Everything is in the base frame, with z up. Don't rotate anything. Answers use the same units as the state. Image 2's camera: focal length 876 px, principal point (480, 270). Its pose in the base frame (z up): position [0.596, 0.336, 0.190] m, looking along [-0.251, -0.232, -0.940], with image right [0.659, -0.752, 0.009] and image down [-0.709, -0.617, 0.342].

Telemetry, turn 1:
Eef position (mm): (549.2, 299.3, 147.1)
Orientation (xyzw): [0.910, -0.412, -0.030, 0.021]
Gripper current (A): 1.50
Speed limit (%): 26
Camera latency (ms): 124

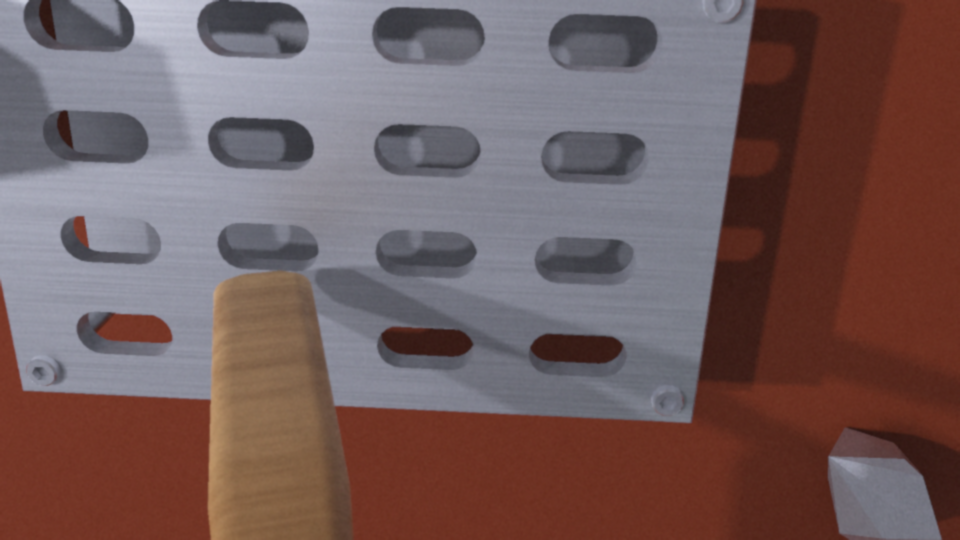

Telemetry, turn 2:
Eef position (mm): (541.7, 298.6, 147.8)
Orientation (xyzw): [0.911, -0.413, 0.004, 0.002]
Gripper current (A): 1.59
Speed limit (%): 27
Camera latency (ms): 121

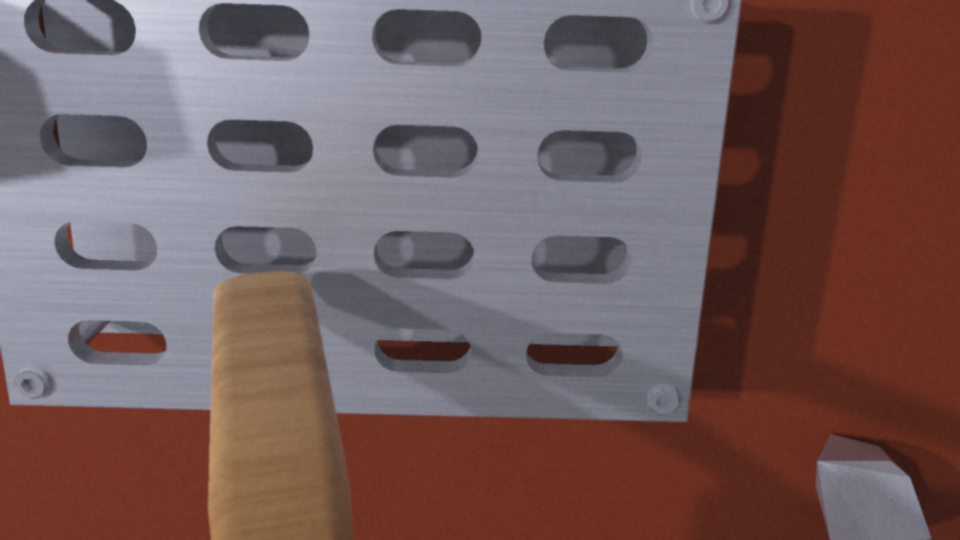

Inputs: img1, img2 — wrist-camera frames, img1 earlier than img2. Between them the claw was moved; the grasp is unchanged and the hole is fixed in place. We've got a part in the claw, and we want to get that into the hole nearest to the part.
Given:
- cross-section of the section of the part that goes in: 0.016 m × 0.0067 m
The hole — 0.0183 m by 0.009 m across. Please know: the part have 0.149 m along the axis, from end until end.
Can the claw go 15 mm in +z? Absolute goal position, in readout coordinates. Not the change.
(541.7, 298.6, 162.8)
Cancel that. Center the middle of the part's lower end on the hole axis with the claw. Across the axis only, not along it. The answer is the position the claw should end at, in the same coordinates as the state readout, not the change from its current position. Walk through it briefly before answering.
Now at (541.7, 298.6, 147.8)
Move by (0.4, 2.6, 0.0)
x: 541.7 + 0.4 = 542.1
y: 298.6 + 2.6 = 301.2
z: 147.8 + 0.0 = 147.8
So: (542.1, 301.2, 147.8)
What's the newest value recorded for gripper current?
1.59 A
